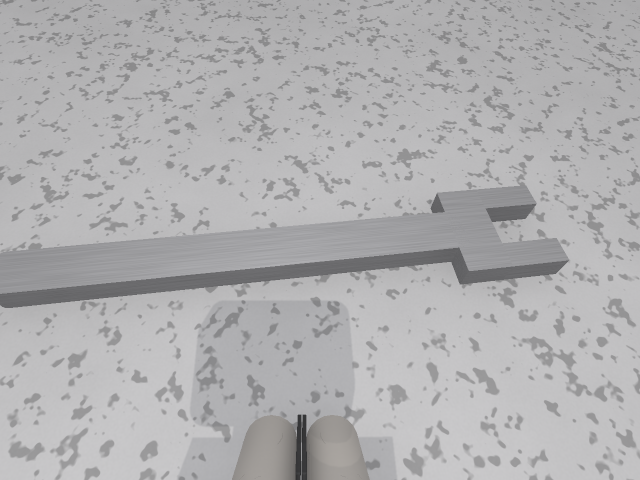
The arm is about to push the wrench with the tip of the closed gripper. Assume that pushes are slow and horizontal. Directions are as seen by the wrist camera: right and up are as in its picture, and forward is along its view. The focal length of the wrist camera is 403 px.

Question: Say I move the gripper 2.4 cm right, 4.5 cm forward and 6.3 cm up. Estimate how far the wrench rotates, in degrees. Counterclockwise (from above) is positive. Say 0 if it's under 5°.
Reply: 9

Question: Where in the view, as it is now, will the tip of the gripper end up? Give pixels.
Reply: (370, 211)
